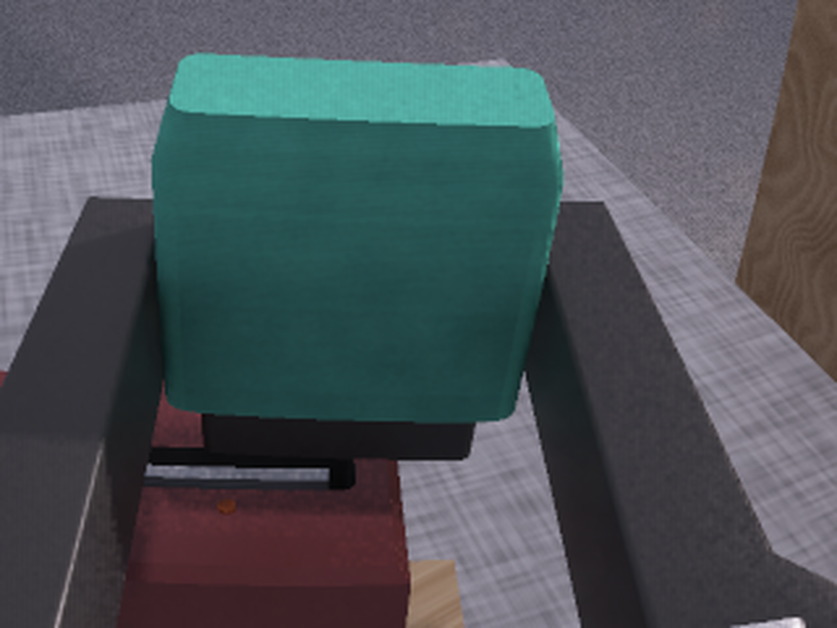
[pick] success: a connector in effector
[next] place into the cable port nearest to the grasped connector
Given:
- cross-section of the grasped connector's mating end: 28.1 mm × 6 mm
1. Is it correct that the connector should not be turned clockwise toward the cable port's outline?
Yes
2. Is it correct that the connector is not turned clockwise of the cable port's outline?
No
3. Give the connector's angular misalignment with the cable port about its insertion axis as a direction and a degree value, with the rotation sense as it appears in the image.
clockwise 2 deg
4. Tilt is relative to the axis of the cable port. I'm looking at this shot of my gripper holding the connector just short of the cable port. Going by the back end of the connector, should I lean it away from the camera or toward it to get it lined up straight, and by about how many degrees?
Away from the camera, 4°
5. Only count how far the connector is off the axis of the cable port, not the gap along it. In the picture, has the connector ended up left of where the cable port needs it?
No
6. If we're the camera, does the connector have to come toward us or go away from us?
away from us
